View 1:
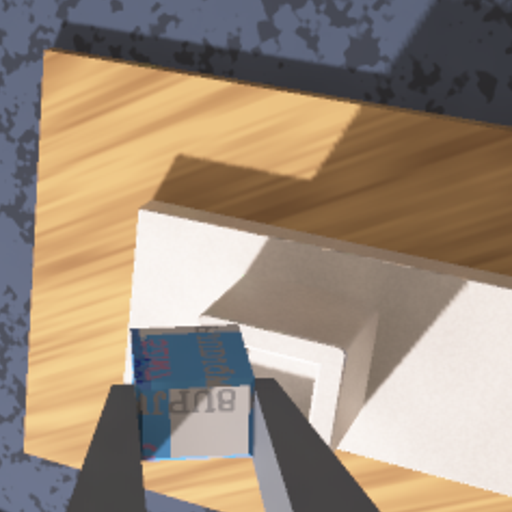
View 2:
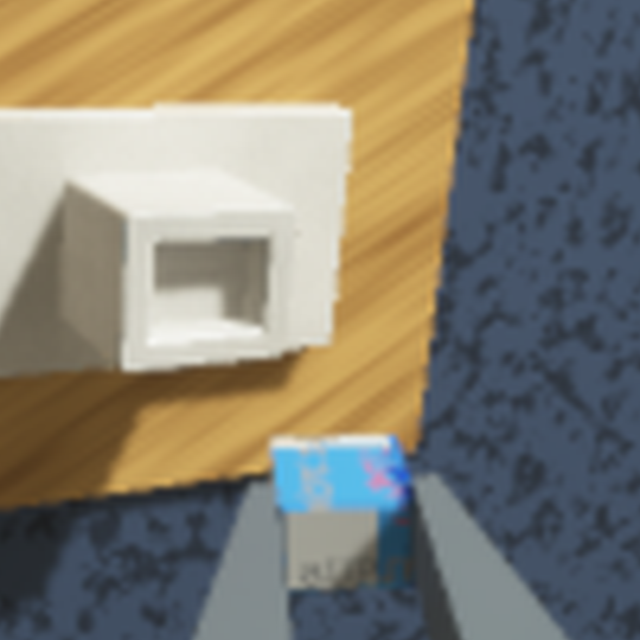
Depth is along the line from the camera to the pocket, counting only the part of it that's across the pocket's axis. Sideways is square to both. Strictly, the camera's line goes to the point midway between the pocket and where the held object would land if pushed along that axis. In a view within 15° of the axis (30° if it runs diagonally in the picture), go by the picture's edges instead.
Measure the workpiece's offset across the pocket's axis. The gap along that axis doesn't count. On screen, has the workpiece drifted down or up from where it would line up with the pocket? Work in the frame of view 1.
Up
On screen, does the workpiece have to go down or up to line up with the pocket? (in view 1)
Down
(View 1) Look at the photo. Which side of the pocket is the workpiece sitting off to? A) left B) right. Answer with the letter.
A
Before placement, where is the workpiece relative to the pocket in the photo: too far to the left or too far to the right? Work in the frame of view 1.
It's too far to the left.
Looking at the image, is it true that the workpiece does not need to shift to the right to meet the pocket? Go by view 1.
No
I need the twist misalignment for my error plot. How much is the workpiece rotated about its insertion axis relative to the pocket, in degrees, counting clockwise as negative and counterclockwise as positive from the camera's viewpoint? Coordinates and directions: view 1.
7°
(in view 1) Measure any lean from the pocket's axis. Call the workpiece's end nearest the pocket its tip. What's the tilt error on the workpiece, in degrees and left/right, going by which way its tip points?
26° left
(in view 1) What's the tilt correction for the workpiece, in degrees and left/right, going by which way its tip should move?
26° right
